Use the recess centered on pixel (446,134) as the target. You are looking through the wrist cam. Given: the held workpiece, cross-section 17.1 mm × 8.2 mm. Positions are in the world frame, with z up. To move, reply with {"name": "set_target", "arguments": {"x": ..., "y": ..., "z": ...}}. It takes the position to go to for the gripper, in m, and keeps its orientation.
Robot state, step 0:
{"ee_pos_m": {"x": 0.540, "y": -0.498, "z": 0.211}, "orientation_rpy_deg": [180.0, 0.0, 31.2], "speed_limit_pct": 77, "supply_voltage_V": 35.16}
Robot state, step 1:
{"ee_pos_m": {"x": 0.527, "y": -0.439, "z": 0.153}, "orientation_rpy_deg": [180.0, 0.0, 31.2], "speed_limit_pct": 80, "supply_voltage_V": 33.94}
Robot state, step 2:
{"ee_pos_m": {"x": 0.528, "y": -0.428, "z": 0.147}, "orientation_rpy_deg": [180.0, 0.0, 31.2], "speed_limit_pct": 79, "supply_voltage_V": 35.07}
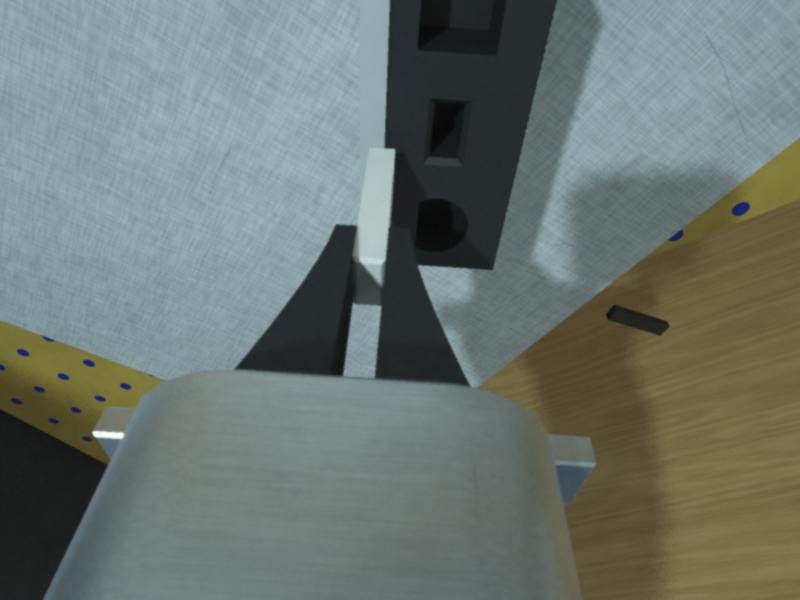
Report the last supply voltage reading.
35.07 V
